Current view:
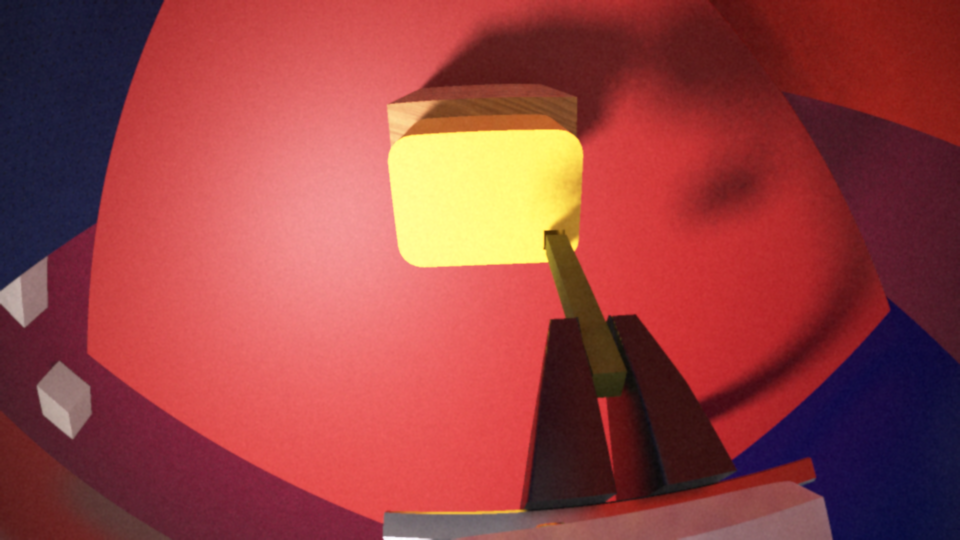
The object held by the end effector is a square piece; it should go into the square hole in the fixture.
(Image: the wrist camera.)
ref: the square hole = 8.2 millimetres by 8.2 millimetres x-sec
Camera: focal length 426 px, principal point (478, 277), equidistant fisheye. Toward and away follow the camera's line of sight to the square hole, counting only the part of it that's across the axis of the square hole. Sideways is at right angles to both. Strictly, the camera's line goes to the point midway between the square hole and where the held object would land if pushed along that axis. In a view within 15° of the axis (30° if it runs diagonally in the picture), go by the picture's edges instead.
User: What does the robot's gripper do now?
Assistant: It's lined up and straight, so slide it straight in.
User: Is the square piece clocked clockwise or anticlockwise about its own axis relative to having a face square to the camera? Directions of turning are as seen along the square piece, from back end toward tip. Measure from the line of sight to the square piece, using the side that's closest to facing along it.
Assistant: Clockwise
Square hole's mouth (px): (554, 239)
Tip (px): (555, 244)
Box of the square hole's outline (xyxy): [543, 229, 565, 249]
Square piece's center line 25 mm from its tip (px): (568, 276)
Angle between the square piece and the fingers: 21.6°
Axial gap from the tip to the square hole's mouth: 4.2 mm
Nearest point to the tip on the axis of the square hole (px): (555, 244)
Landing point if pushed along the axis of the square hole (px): (554, 239)
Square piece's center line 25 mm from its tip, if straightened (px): (569, 276)
